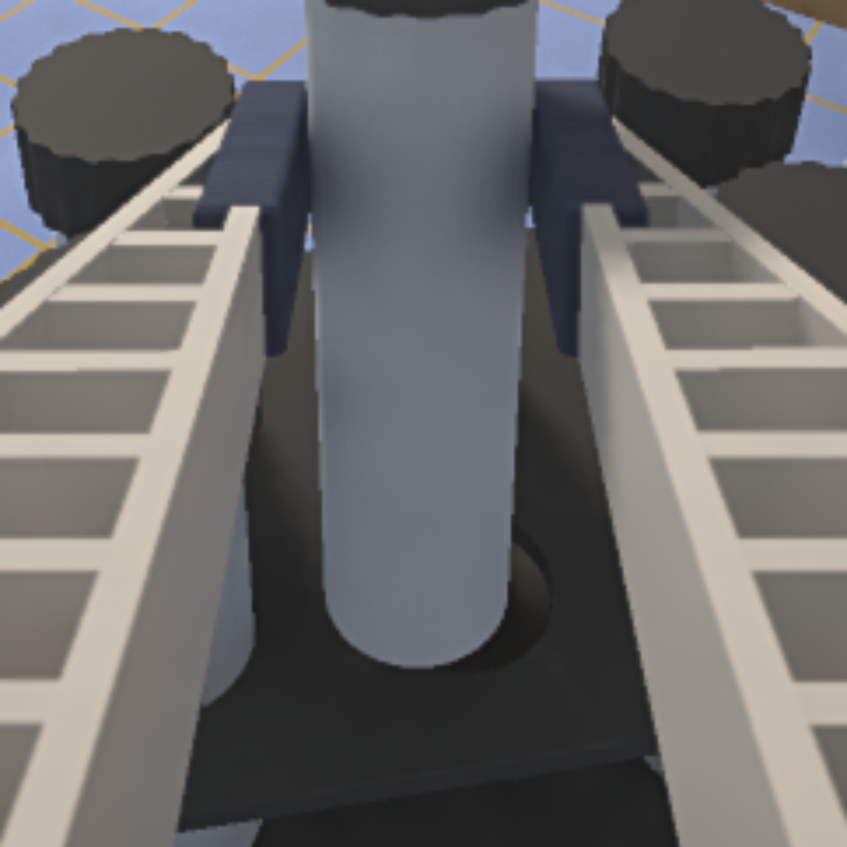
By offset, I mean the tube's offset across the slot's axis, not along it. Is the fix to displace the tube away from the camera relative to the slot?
Yes

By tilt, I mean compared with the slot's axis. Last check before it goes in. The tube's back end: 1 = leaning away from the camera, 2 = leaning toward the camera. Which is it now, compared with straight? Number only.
1

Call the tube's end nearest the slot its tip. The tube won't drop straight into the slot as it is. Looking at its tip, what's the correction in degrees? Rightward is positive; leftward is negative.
-2°

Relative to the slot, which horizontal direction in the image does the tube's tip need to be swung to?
Left

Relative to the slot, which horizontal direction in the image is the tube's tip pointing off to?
Right

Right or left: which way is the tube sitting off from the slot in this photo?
left
